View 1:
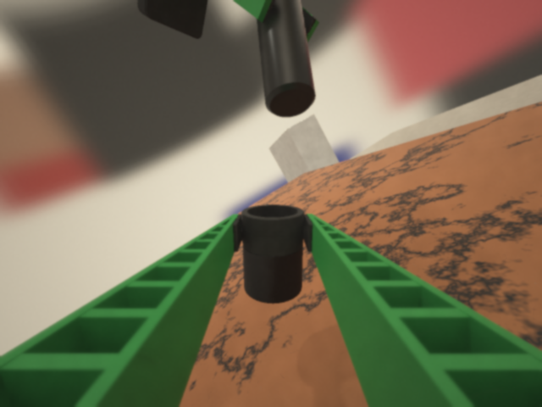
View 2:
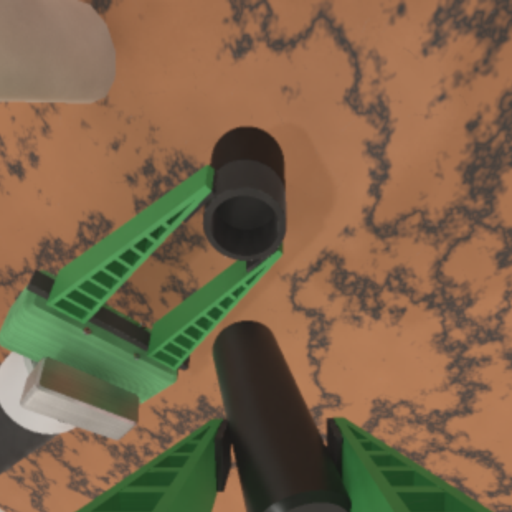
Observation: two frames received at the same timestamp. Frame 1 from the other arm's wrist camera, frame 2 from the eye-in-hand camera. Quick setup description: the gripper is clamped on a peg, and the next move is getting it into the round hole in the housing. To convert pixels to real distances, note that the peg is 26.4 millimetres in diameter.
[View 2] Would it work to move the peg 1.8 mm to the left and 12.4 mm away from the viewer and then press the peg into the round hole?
Not yet. That move goes the wrong way. Tilt the peg's back end 11° to the left and 21° away from the viewer, pivoting on its tip. Shift the peg 1.8 mm to the left and 12.4 mm toward the viewer. Then push it straight in.
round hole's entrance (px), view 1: (272, 210)
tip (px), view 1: (290, 104)
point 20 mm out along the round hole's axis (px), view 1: (272, 178)
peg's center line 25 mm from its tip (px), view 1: (285, 64)
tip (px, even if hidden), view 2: (243, 347)
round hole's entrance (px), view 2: (244, 227)
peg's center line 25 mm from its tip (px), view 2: (255, 382)
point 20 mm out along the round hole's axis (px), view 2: (243, 257)
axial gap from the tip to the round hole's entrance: 58.7 mm
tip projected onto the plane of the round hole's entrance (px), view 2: (247, 250)
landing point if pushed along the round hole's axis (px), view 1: (289, 213)
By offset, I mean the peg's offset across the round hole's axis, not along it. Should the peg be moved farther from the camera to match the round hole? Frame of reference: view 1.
Yes
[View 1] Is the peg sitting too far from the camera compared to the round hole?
No
